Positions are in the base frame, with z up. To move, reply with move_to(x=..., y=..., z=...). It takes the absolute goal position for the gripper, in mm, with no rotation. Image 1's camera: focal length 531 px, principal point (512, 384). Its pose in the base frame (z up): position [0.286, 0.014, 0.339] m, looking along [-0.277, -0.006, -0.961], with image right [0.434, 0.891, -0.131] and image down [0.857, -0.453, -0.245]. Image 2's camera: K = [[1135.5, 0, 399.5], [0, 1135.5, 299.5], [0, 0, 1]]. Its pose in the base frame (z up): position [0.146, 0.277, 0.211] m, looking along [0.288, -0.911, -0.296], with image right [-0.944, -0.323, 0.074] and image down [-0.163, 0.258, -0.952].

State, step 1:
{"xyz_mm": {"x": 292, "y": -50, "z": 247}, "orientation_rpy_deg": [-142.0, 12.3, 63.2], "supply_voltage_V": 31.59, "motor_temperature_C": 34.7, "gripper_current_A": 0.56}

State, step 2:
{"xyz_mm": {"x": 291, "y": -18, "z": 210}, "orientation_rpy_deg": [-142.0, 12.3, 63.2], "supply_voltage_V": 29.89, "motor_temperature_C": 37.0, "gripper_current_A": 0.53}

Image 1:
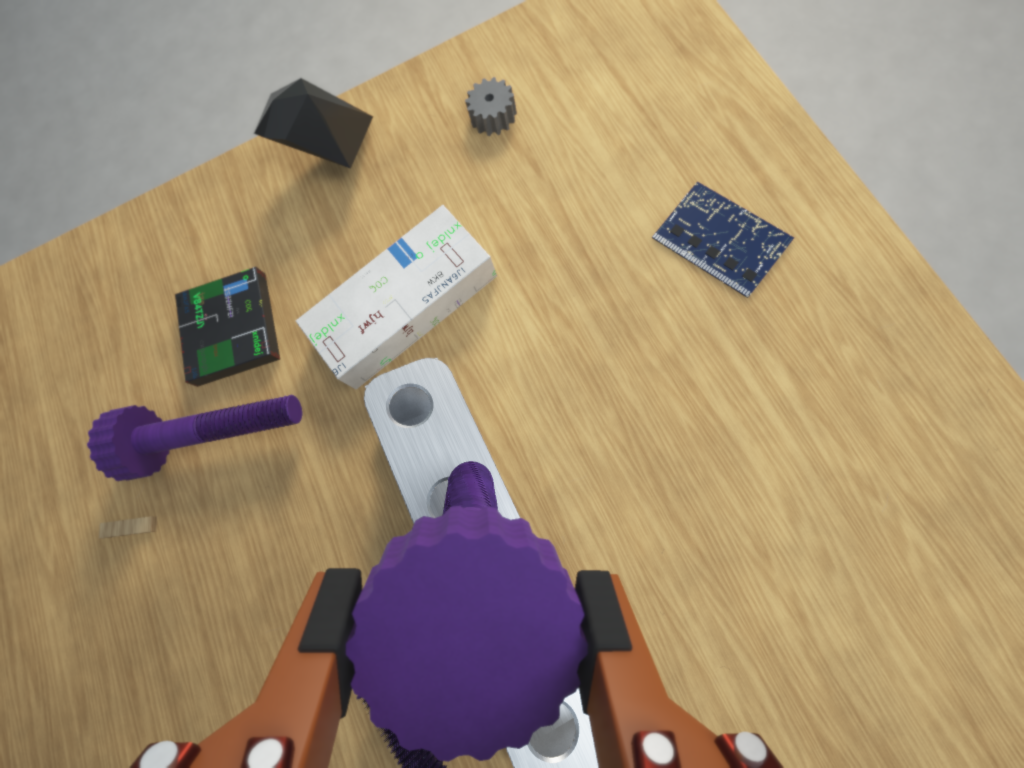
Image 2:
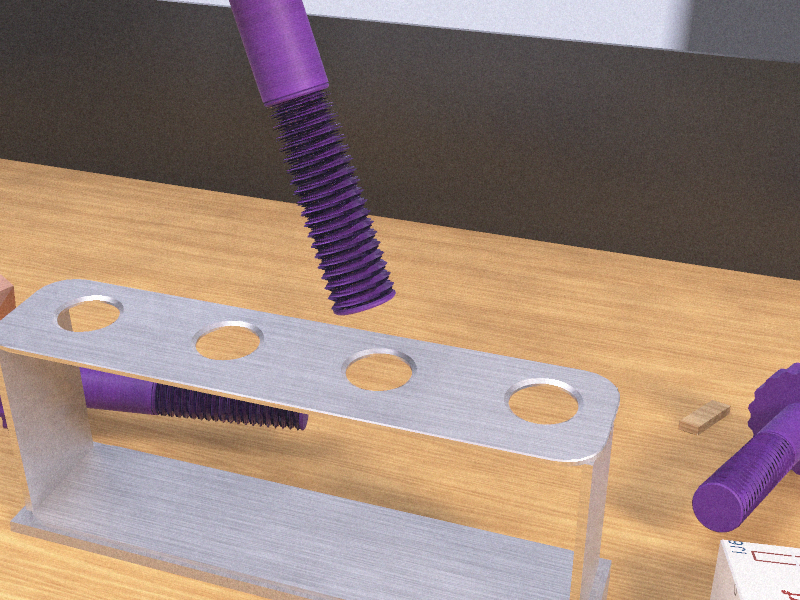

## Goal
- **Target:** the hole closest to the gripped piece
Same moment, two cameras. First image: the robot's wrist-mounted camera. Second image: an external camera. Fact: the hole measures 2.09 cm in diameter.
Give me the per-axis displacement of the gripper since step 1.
{"x": -1, "y": 32, "z": -37}
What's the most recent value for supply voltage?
29.89 V
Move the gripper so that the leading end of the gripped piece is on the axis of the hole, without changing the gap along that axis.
move_to(x=291, y=-27, z=212)
